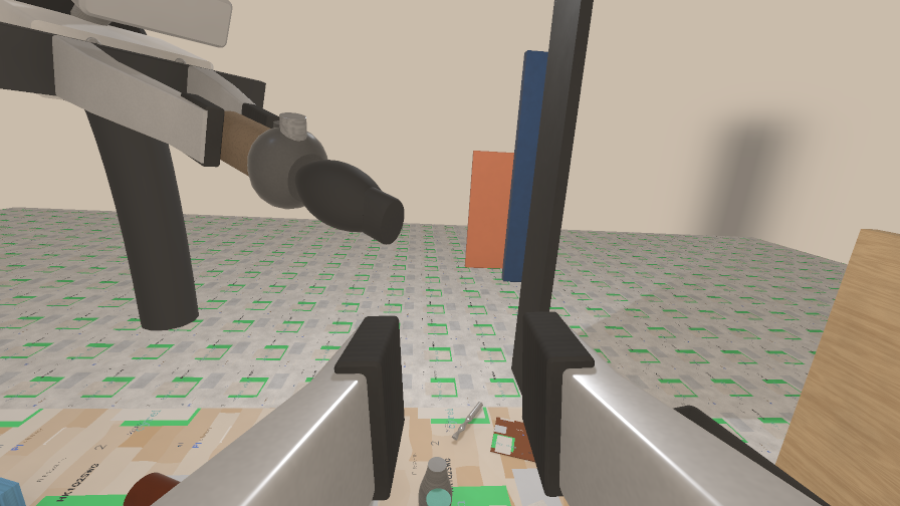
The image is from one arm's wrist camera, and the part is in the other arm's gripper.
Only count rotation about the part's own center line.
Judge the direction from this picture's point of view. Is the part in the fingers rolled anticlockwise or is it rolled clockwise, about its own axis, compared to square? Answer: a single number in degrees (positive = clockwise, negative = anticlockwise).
-11
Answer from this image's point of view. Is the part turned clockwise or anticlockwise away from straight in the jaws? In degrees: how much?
11° anticlockwise
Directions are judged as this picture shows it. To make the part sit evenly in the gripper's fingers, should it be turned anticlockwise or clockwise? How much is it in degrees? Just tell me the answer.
11° clockwise
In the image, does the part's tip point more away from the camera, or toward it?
Toward
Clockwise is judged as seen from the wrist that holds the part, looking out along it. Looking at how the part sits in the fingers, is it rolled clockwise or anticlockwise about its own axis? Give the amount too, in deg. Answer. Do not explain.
11° clockwise
